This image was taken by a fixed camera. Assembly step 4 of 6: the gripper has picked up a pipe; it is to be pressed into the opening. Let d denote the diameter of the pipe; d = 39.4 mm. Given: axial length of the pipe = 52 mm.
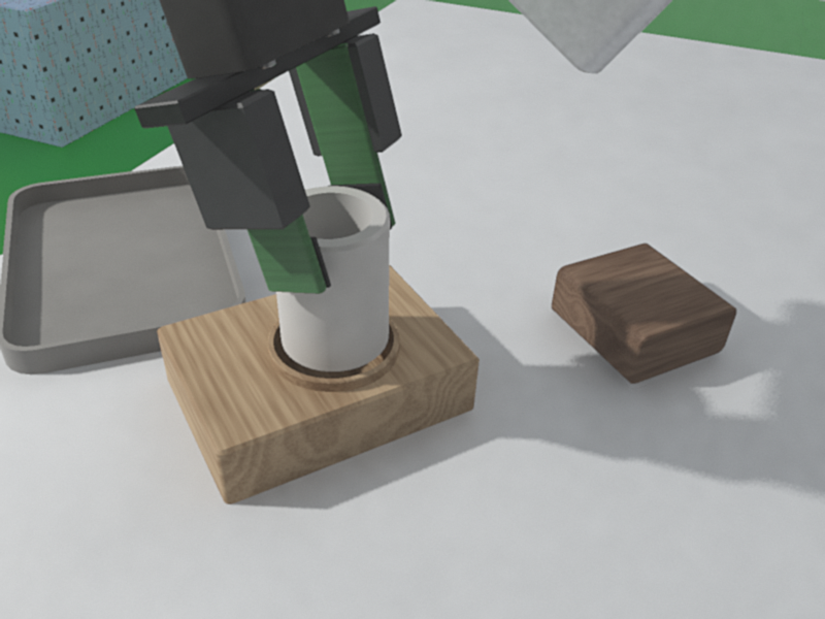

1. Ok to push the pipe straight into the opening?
Yes. It's lined up and straight, so guide it straight in.
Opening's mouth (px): [333, 338]
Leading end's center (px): [335, 334]
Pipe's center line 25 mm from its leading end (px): [332, 280]
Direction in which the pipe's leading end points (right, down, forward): [-0.03, 0.77, 0.63]
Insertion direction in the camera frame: [-0.03, 0.80, 0.61]
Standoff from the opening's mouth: 1.9 mm
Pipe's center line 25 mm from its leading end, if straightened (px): [333, 279]
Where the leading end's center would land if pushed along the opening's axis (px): [335, 338]
